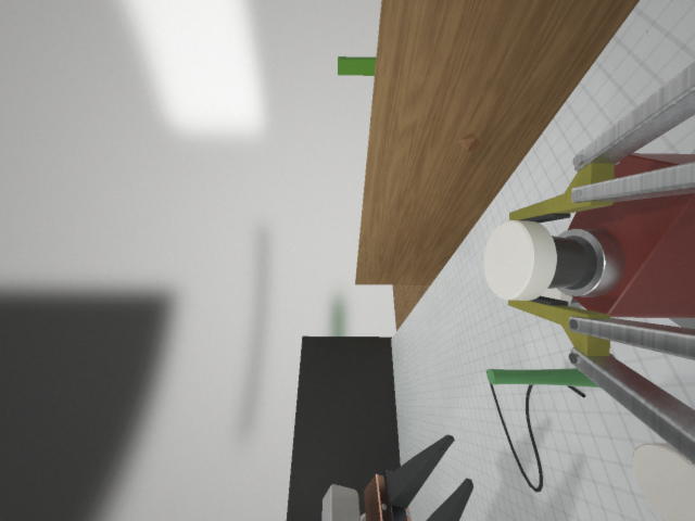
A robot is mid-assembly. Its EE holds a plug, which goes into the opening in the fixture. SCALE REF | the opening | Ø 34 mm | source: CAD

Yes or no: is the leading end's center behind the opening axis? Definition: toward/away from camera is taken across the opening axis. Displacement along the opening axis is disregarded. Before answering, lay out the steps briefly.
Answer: Leading end at (564,262), opening at (571,262)
Gap along the axis ≈ 13.5 mm
Pushed straight in, it lands at (587,263)
Its miss has a component of 16.0 px toward the viewer
Scale that way ≈ 1.47 px/mm
Offset = 16.0 / 1.47 = 10.9 mm
=> no

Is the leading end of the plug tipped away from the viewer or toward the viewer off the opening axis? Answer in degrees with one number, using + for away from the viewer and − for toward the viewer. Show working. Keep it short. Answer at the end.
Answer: Leading end at (564,262)
30 mm back along its center line: (513,260)
If it were straight, that would be at (513,262)
The difference has a component of 0.1 px toward the viewer
At about 1.1 px/mm, that's 0.1 / 1.1 = 0.1 mm
Its rear end leans asin(0.1 / 30) = 0° that way
=> 0
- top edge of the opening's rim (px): (571,235)
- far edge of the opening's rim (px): (550,262)
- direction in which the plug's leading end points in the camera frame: [1.00, 0.05, 0.01]
